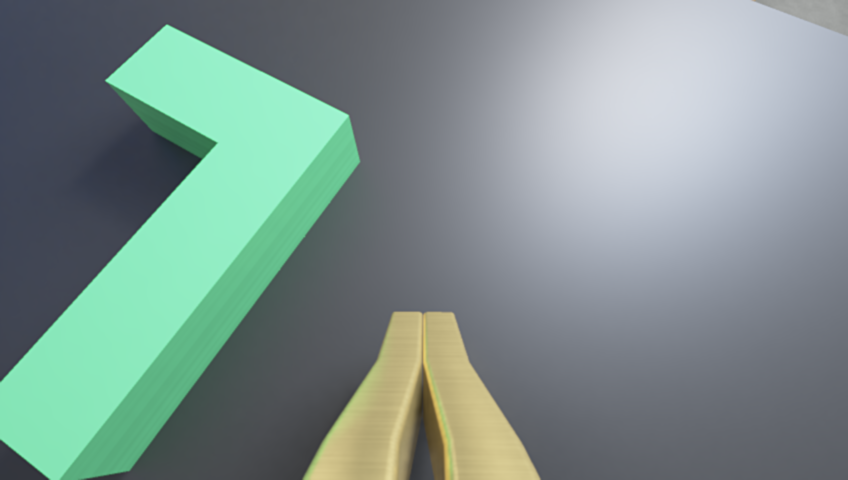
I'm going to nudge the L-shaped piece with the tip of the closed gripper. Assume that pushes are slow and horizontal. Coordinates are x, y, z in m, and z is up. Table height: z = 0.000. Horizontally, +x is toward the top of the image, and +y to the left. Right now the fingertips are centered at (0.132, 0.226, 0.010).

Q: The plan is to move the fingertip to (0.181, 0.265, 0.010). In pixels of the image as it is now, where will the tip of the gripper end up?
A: (284, 165)

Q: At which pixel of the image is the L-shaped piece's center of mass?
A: (208, 211)

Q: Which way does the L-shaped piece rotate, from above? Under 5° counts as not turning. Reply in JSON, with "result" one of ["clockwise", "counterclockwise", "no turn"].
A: {"result": "counterclockwise"}
